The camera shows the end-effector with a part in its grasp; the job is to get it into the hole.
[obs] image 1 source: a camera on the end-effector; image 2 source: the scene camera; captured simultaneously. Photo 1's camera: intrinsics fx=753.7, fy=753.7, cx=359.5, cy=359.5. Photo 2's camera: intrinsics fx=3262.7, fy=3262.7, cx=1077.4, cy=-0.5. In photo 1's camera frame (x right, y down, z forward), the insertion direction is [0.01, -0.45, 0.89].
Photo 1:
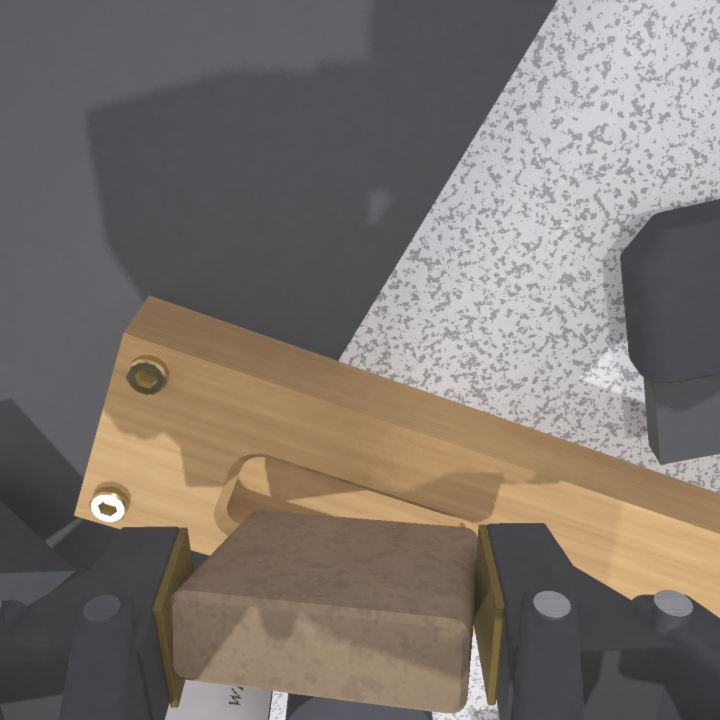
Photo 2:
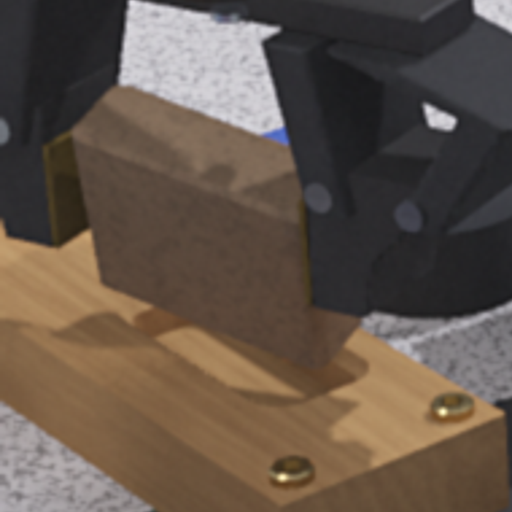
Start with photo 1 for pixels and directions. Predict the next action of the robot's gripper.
Swing the part's tail end 11° right and 18° away from the camera, pivoting on its leading end. Roll it 22° clockwise, as seen from its tail end. Move the part 2 mm left and 1 mm towards the camera. Then push it straight in.
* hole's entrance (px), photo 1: (347, 528)
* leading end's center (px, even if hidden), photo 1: (360, 552)
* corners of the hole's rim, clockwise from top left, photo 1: (246, 458), (475, 531), (440, 592), (220, 525)
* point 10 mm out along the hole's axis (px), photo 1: (346, 567)
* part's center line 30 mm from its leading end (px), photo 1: (318, 639)
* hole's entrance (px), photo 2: (241, 338)
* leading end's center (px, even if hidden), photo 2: (231, 302)
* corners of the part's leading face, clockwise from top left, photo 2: (146, 236), (360, 320), (319, 371), (102, 284)
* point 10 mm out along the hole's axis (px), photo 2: (237, 280)
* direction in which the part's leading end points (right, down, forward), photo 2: [-0.07, 0.73, 0.68]
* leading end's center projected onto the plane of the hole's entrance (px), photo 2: (233, 332)
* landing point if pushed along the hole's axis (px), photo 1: (360, 533)
